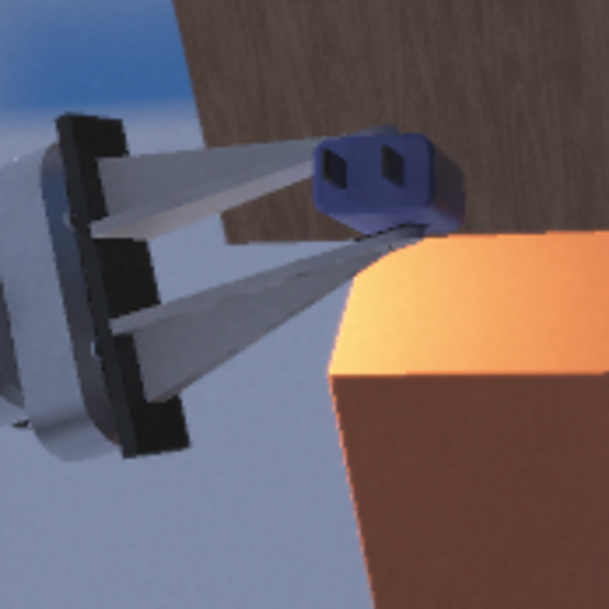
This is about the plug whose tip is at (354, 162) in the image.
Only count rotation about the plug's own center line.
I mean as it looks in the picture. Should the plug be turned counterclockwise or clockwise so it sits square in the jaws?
Counterclockwise

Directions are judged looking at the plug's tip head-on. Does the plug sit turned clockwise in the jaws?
Yes
